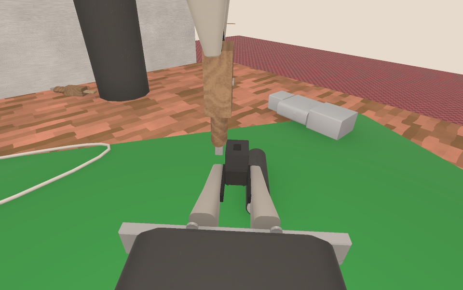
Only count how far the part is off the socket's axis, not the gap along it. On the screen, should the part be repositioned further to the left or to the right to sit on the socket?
It should be repositioned further to the right.
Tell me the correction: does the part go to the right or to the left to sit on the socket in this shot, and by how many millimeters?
To the right, 10 millimeters
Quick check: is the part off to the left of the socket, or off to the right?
It's off to the left.
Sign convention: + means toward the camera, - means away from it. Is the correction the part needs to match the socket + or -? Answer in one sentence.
The correction is -.
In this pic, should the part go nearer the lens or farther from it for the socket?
Farther
